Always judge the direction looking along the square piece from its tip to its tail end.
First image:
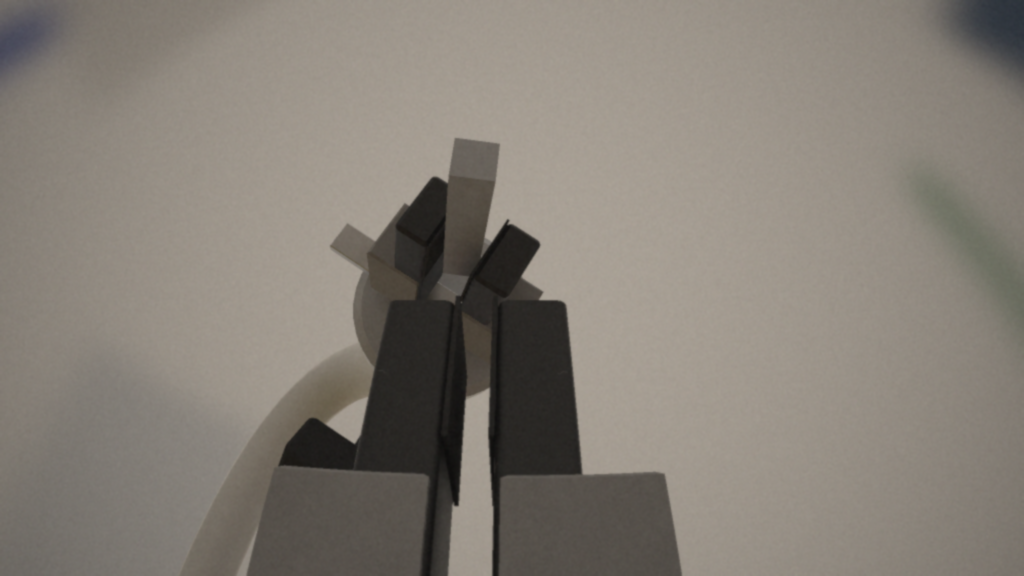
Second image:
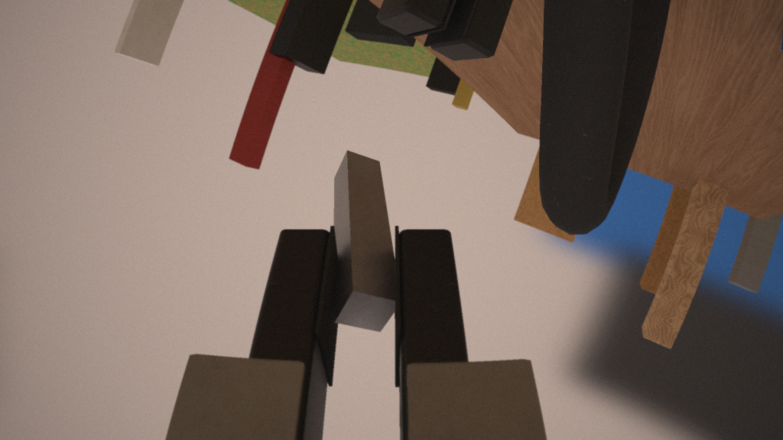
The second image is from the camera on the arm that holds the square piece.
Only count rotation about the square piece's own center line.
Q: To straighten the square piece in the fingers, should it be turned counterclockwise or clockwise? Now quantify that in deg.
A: 25 degrees clockwise
